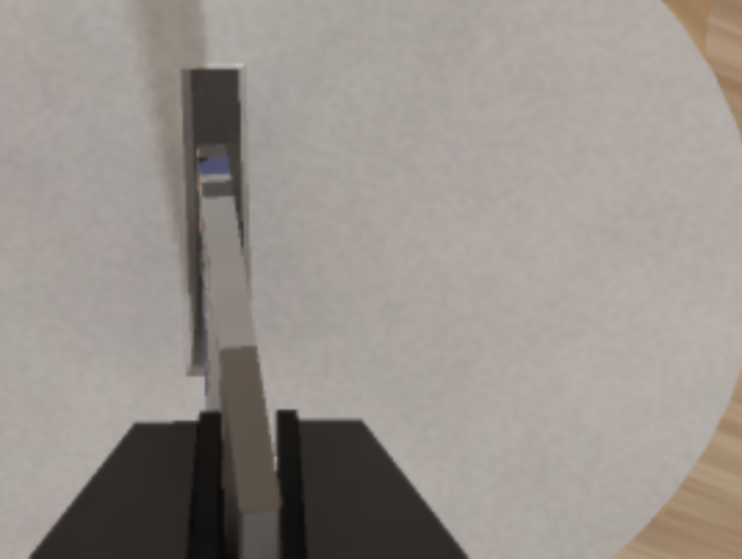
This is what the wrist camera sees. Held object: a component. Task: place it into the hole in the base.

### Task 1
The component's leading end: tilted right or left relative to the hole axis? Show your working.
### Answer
Leading end at (214, 275)
20 mm back along its center line: (240, 490)
If it were straight, that would be at (204, 463)
The difference has a component of 37.3 px right
At about 16.29 px/mm, that's 37.3 / 16.29 = 2.3 mm
Its tail end leans asin(2.3 / 20) = 7° that way, so its leading end points left
Answer: left

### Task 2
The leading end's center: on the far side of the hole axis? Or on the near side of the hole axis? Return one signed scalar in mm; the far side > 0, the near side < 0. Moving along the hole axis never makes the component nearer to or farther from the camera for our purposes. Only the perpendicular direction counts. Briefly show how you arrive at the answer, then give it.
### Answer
Leading end at (214, 275), hole at (214, 226)
Gap along the axis ≈ 2.5 mm
Pushed straight in, it lands at (215, 257)
Its miss has a component of 31.6 px to the far side
Scale that way ≈ 11.25 px/mm
Offset = 31.6 / 11.25 = 2.8 mm
Answer: 2.8

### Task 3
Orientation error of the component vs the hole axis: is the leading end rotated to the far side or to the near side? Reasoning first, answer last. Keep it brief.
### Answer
If it were straight, the component would be seen about 33° from end-on
It's seen about 39° from end-on
Its tail end leans 39 - 33 = 6° to the far side, so its leading end points to the near side
Answer: near side

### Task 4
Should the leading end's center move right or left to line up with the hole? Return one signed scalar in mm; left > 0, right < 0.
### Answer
0.3

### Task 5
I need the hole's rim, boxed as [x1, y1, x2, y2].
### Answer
[180, 70, 246, 370]

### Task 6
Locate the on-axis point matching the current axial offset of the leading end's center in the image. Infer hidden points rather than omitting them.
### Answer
(213, 243)

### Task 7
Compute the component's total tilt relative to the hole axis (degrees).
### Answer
9°
